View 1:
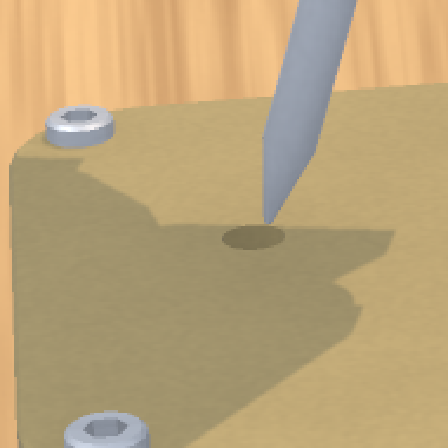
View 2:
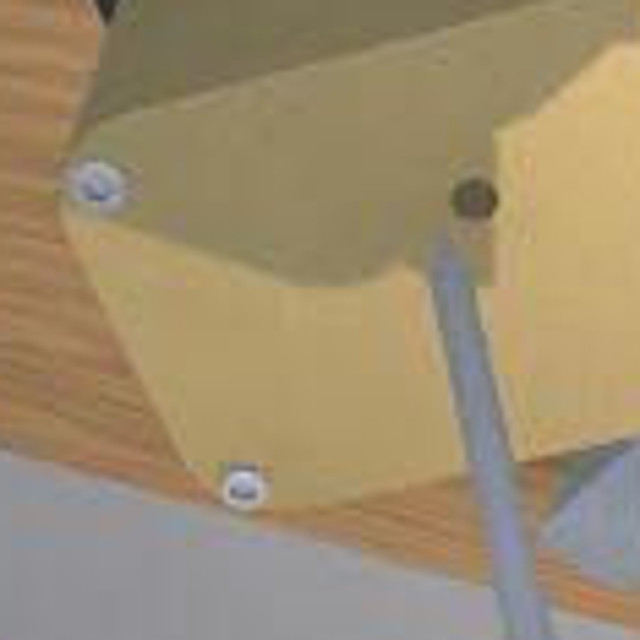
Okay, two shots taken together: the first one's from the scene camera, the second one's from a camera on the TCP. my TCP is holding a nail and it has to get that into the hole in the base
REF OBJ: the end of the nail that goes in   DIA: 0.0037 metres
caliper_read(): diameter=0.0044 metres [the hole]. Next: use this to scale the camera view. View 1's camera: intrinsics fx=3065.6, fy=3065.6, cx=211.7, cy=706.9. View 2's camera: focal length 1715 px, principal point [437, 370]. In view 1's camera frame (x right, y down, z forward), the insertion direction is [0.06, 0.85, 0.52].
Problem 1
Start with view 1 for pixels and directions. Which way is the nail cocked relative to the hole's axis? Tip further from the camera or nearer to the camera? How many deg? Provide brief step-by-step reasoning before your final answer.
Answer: If it were straight, the nail would be seen about 68° from end-on
It's seen about 75° from end-on
Its rear end leans 75 - 68 = 7° further from the camera, so its tip points nearer to the camera
Final answer: Nearer, 7°
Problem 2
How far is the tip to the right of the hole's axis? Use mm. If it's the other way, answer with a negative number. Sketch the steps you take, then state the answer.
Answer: Tip at [267, 222], hole at [253, 237]
Gap along the axis ≈ 2.4 mm
Pushed straight in, it lands at [269, 255]
Its miss has a component of 14.5 px to the right
Scale that way ≈ 14.54 px/mm
Offset = 14.5 / 14.54 = 1.0 mm
Final answer: 1.0
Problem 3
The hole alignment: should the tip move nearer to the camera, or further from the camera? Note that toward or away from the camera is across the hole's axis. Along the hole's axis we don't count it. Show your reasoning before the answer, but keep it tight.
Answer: View 1: tip at [267, 222], hole at [253, 237]
View 2: tip at [439, 231], hole at [474, 200]
Let g be the gap along the axis, d the offset away from view 1's camera, and s the offset to the right in view 1
s ≈ 1.0 mm
In view 1 it looks 0.9 mm out along the axis: 0.92 g + 0.38 d = 0.9
In view 2 it looks -3.2 mm across the axis (right is positive): 0.98 d + 0.18 s = -3.2
Solving: g = 2.4 mm, d = -3.4 mm
Final answer: Further
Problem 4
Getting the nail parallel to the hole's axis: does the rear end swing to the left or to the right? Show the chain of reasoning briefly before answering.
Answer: Tip at [267, 222]
10 mm back along its center line: [306, 81]
If it were straight, that would be at [259, 81]
The difference has a component of 46.5 px to the right
At about 15.07 px/mm, that's 46.5 / 15.07 = 3.1 mm
Its rear end leans asin(3.1 / 10) = 18° that way, so its tip points to the left
Final answer: Left
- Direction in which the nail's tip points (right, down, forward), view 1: [-0.25, 0.88, 0.41]
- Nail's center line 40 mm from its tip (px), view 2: [526, 623]
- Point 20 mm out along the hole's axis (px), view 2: [478, 330]
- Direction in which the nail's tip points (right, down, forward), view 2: [-0.16, -0.80, 0.58]
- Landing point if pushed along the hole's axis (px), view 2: [439, 216]
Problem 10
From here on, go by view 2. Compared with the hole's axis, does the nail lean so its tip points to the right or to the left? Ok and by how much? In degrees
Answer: Left, 9°
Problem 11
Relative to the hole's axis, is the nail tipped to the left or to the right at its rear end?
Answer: Right
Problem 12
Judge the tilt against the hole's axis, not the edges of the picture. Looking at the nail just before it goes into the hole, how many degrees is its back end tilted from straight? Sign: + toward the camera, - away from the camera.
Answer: -17°
